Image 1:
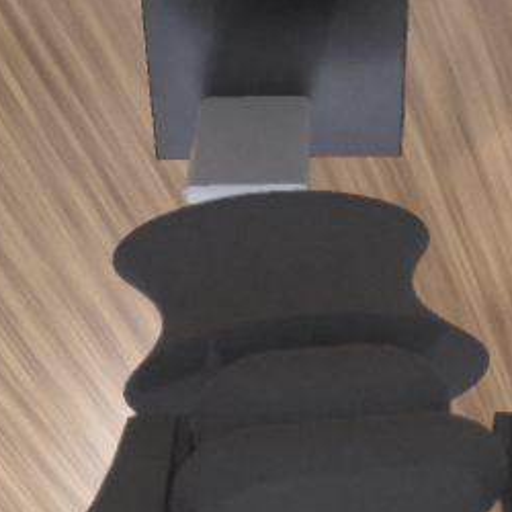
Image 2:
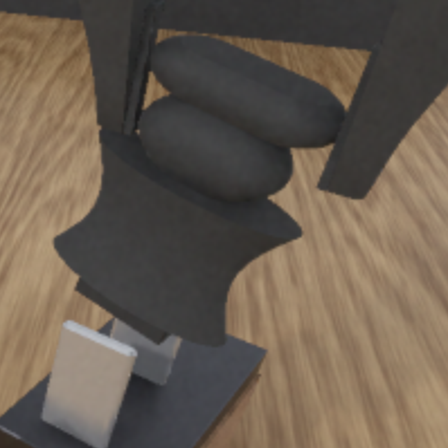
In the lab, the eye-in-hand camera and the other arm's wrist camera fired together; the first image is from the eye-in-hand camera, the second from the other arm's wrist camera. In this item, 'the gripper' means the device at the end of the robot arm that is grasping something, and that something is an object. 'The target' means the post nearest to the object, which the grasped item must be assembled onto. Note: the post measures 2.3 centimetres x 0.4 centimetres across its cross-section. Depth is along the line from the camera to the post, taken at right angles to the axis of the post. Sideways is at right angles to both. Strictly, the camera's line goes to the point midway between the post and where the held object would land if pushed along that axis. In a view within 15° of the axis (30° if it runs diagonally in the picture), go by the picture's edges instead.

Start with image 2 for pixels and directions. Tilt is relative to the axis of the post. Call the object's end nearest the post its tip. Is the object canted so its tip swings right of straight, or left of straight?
Left
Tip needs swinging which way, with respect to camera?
Toward the camera.
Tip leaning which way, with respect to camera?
Away from the camera.
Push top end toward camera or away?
away
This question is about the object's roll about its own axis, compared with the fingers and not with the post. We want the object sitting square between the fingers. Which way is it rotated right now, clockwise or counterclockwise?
Right now it's rotated clockwise, by 3°.
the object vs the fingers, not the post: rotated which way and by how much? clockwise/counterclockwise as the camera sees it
clockwise, 3°
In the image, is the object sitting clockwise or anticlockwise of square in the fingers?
clockwise
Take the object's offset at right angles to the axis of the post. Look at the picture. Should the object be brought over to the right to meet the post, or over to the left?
left
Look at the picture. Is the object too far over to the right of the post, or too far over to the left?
right
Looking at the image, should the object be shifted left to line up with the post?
Yes
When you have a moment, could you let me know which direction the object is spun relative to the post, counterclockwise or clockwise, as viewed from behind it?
Clockwise
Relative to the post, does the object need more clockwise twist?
No.
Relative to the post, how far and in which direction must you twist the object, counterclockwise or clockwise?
Twist it 3° counterclockwise.
